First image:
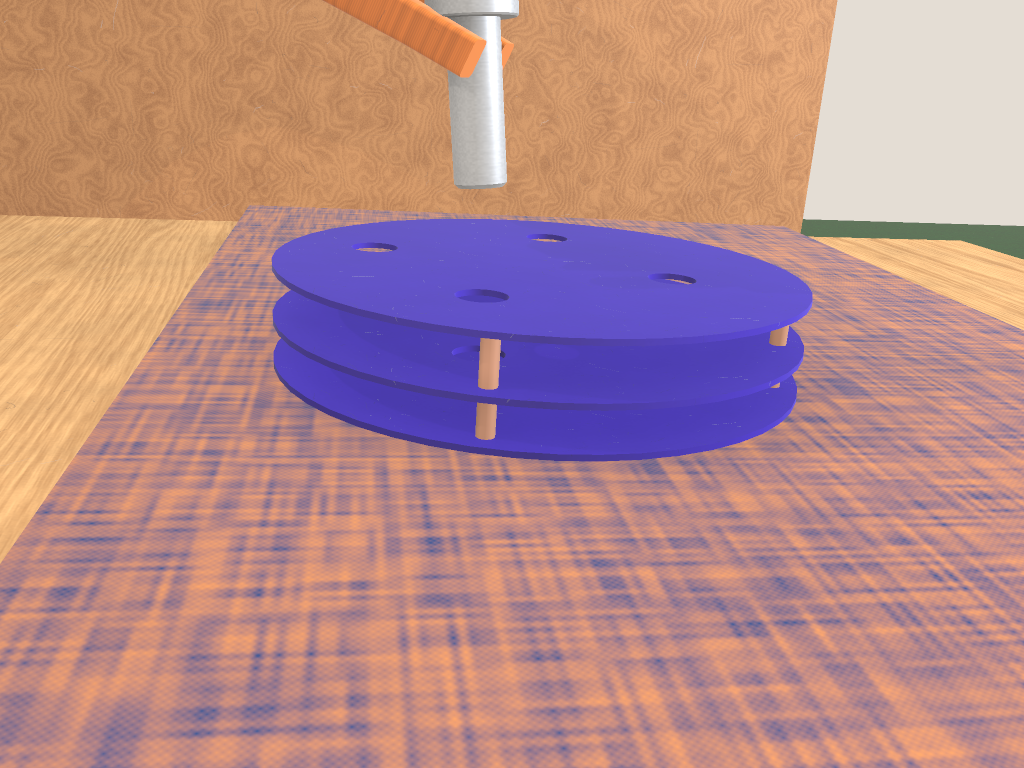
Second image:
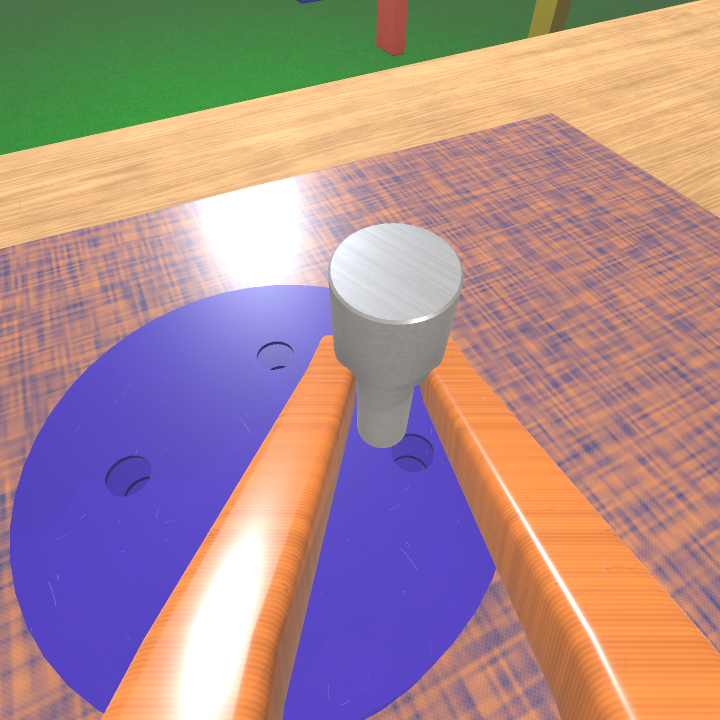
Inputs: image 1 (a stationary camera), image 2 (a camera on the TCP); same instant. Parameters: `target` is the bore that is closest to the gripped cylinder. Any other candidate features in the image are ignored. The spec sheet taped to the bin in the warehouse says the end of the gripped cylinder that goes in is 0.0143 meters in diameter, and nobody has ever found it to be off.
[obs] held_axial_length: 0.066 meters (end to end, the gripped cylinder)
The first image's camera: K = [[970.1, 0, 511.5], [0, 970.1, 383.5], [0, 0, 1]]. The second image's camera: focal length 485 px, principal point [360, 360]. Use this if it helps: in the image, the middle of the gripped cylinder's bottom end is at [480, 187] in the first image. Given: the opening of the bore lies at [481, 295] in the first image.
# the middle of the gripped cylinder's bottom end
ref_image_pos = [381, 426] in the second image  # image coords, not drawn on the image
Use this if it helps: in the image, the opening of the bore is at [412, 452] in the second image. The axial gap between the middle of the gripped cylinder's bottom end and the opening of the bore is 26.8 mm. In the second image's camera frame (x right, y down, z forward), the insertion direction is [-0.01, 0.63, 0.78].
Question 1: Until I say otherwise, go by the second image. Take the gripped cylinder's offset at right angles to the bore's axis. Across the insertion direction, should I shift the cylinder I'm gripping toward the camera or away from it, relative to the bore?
I should shift it away from the camera.

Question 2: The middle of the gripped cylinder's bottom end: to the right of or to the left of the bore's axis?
left

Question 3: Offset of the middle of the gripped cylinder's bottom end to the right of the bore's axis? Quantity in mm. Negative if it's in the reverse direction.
-10.8

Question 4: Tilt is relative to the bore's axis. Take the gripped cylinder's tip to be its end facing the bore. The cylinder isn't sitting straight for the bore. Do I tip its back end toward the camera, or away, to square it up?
Away
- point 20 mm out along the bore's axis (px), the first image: [485, 220]
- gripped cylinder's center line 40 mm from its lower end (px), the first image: [473, 30]
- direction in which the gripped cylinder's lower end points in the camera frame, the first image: [0.04, 0.96, 0.28]
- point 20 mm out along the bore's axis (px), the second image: [418, 421]
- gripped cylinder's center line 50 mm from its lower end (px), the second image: [390, 323]
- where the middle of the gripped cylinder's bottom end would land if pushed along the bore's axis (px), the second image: [378, 468]
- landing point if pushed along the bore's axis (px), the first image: [475, 283]

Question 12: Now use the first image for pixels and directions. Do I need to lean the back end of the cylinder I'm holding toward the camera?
Yes.

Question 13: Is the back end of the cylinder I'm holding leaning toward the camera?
No.

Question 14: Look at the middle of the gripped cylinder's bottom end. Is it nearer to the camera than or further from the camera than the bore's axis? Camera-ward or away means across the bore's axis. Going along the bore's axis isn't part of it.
further

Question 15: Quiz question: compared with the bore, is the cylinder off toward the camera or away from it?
Away from it
